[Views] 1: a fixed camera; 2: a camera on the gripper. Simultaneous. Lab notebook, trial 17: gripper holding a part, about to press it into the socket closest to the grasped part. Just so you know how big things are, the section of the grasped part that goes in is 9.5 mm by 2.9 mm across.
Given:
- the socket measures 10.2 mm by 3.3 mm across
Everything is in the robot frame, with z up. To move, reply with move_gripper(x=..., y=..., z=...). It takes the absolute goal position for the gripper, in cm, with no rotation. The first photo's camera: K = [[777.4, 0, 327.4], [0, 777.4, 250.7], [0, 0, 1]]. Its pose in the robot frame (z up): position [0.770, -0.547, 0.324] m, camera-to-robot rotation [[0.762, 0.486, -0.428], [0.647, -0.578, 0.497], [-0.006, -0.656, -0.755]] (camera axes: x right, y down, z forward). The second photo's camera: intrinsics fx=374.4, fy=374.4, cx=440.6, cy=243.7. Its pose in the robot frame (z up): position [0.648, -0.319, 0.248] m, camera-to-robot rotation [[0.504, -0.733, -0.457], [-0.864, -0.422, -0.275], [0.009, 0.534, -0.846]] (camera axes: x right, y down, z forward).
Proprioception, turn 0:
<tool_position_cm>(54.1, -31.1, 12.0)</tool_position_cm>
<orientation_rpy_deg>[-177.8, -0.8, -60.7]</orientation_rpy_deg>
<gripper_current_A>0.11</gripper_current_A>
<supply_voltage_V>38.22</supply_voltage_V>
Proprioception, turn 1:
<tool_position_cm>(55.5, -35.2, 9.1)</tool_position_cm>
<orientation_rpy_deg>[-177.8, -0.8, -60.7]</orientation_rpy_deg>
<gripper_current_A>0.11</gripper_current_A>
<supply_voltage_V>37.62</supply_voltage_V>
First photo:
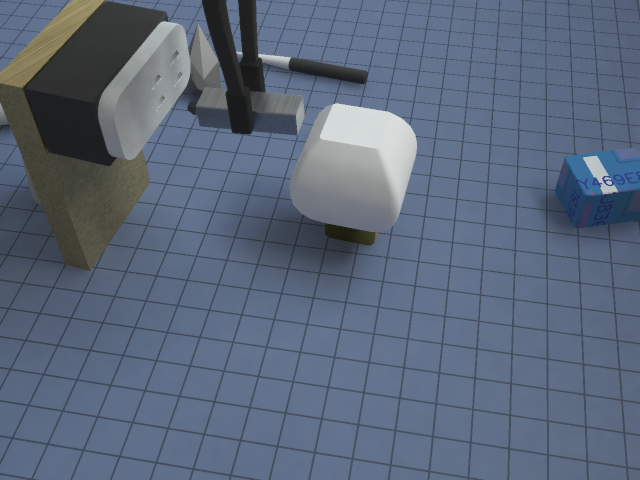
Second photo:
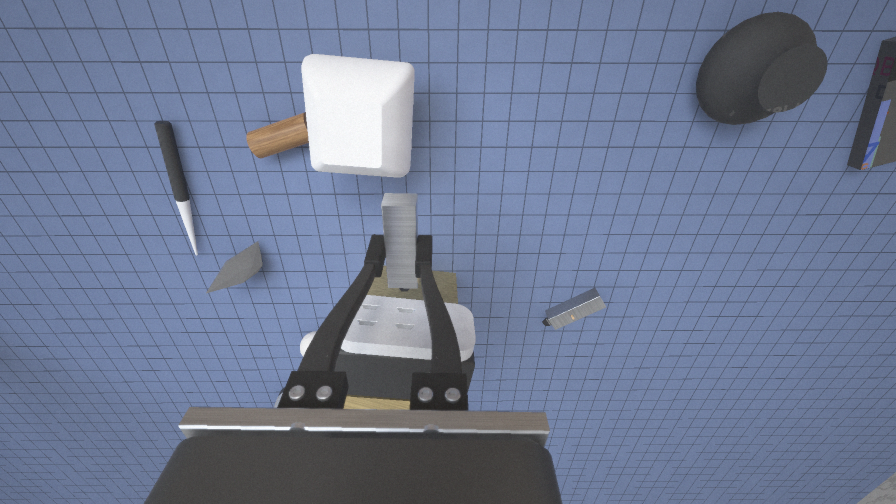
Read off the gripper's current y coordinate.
-35.2

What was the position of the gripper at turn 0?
(54.1, -31.1, 12.0)
